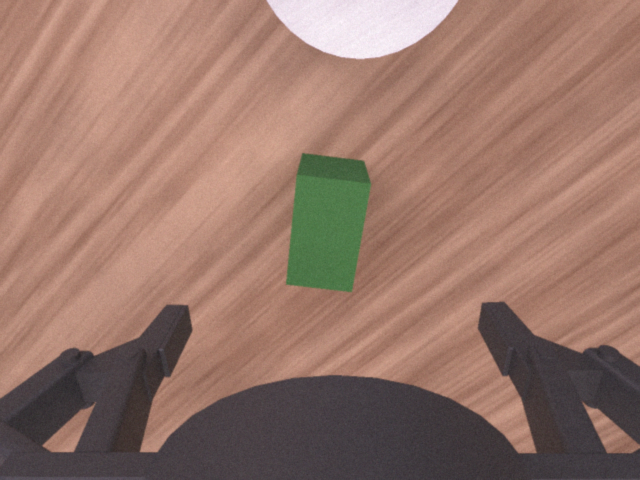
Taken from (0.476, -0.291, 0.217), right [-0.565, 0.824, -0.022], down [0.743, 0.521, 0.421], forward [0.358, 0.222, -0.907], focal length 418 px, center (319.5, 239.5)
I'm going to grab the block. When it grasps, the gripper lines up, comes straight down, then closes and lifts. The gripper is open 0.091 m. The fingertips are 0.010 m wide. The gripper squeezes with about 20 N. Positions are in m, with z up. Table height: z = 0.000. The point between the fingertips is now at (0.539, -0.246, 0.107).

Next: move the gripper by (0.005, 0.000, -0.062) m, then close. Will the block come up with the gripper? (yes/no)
no

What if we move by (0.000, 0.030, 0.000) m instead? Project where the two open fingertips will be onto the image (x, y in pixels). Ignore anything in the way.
(271, 360) and (547, 359)

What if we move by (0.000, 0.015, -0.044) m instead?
(254, 273) and (472, 271)
